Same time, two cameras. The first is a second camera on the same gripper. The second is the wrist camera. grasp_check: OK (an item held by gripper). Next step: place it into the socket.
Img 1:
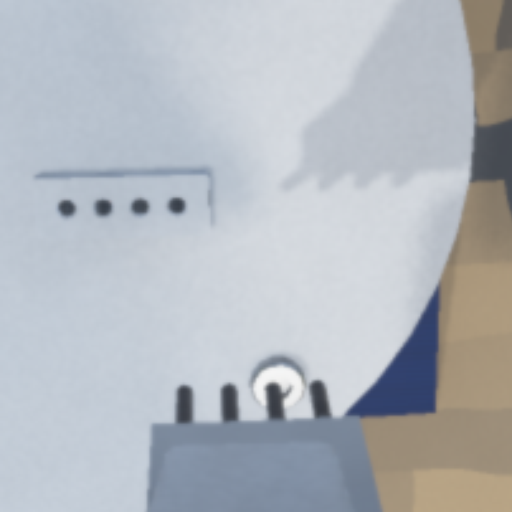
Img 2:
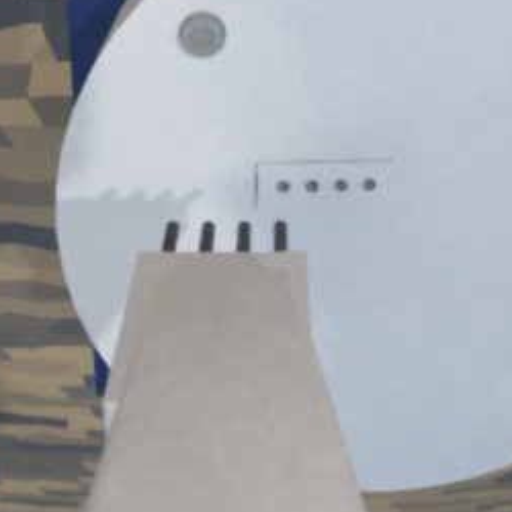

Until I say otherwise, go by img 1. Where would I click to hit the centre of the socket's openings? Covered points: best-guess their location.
[121, 207]

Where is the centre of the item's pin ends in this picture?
[251, 390]

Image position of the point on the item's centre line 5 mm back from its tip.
[253, 420]

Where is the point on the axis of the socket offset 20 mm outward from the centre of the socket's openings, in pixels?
[108, 290]

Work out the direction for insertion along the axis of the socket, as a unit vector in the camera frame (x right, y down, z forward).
[-0.03, -0.18, 0.98]

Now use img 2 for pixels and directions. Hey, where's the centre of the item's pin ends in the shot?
[226, 227]

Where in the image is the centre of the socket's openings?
[326, 187]

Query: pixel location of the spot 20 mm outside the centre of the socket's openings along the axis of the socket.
[335, 268]

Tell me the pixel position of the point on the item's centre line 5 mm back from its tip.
[224, 251]

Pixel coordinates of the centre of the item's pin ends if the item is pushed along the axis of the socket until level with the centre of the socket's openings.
[233, 133]

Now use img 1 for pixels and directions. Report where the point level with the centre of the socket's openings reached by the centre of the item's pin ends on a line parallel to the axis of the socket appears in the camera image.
[240, 274]

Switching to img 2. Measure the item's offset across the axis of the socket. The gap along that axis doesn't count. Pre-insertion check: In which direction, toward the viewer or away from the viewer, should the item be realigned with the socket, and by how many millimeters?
Away from the viewer, 7.5 mm

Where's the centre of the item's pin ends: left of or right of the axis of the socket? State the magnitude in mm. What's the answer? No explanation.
left, 10.9 mm

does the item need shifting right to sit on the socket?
yes

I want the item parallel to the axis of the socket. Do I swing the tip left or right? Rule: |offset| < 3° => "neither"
neither
